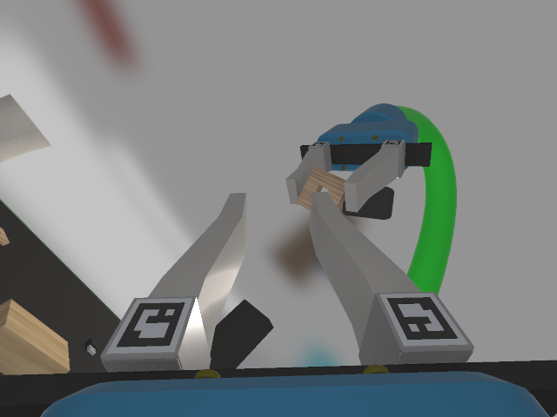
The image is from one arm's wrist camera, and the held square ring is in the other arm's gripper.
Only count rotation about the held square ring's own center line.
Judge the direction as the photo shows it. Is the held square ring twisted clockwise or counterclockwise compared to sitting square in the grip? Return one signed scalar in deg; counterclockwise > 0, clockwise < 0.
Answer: -20
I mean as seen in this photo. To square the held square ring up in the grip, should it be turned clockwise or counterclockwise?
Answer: Counterclockwise
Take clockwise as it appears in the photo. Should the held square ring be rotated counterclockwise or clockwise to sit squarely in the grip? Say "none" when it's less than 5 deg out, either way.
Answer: Counterclockwise
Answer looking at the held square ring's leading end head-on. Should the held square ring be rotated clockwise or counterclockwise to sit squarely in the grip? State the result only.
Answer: Counterclockwise
